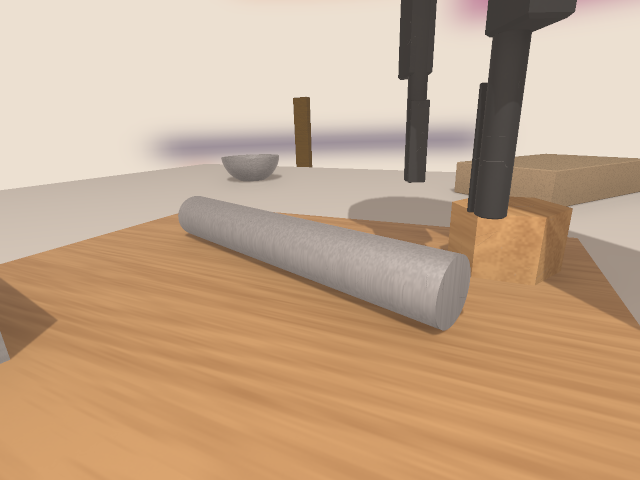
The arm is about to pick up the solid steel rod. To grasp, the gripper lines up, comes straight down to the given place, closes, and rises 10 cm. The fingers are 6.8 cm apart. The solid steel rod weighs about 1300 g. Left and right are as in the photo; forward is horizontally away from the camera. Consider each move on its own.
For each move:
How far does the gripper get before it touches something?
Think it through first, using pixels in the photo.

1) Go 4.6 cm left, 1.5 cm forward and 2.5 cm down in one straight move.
Path of the gripper's tip: [441, 193] to [337, 240]
Height above the table: 5.1 cm to 2.6 cm
Nothing is in the way.
Answer: All the way

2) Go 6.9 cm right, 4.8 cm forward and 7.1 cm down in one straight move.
Path of the gripper's tip: [441, 193] to [516, 288]
Height above the table: 5.1 cm to -2.0 cm
After 3.7 cm, a finger hits the hexagonal wooden block at [452, 201].
Answer: About 3.7 cm
